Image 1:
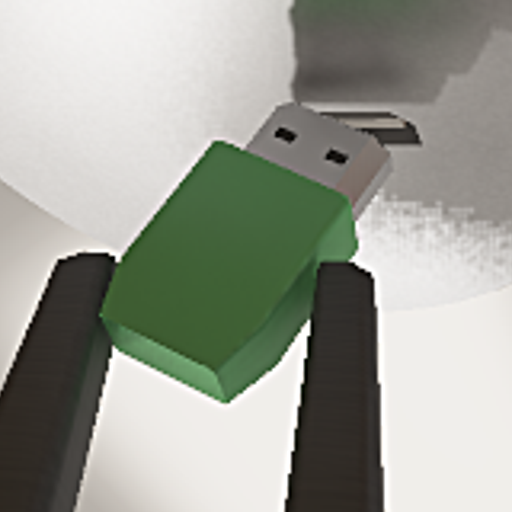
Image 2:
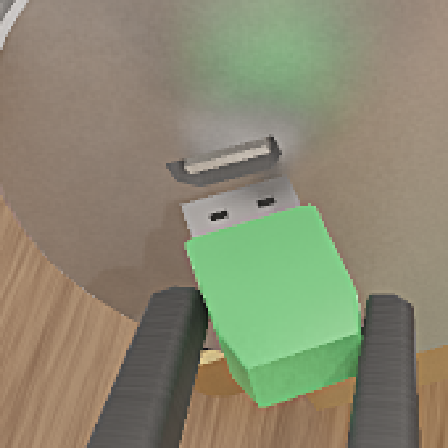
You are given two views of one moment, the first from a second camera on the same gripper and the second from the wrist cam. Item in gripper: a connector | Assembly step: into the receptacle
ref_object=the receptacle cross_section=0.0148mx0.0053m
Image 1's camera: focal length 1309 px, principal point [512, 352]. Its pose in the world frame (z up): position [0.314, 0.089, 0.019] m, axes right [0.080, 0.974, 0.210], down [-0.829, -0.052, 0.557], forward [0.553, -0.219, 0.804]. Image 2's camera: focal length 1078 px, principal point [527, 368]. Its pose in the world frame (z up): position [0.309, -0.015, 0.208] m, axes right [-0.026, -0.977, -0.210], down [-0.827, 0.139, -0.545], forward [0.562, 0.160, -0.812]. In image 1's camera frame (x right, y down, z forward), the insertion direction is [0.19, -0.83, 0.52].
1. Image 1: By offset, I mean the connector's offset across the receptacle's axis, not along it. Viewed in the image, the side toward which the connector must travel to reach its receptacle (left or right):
Right
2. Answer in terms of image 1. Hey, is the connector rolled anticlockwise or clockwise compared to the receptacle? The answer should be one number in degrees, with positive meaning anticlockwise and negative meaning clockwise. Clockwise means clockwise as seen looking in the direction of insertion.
-13.3
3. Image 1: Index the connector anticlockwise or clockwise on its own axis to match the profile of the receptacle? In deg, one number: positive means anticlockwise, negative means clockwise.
13.3
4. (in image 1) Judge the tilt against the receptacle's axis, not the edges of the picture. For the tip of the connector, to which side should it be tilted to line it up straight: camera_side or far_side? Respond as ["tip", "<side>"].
["tip", "far_side"]
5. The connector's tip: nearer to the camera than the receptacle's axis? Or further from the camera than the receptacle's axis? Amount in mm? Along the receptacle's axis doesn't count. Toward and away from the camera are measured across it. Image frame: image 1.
Nearer, 3.0 mm
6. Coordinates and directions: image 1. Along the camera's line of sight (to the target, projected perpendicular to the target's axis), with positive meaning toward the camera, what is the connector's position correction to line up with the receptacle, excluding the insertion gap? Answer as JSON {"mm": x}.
{"mm": -3.0}
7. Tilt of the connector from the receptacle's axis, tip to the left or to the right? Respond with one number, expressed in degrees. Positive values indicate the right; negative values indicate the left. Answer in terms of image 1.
14.8
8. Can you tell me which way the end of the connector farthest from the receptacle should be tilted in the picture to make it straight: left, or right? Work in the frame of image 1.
Right
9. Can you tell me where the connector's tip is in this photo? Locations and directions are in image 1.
[335, 130]
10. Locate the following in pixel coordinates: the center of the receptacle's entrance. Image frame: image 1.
[353, 129]
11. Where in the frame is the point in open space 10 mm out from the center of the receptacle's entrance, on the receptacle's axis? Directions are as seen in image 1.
[328, 199]
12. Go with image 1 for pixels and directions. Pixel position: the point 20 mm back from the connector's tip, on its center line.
[230, 271]
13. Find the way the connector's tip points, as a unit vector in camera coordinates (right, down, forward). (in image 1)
[0.47, -0.77, 0.43]
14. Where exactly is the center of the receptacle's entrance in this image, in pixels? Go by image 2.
[227, 164]
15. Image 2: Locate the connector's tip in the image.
[237, 201]
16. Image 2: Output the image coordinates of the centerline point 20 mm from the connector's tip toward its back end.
[281, 304]
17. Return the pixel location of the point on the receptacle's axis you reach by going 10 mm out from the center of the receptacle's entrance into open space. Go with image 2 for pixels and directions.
[225, 219]
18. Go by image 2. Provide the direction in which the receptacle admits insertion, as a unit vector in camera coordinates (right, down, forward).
[-0.14, -0.81, 0.58]
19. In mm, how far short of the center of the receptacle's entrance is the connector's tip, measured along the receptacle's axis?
3.5 mm
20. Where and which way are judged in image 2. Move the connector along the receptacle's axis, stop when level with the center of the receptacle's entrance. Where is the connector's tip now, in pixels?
[237, 182]
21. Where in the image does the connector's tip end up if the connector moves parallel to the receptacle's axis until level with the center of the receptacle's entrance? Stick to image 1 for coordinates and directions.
[344, 106]
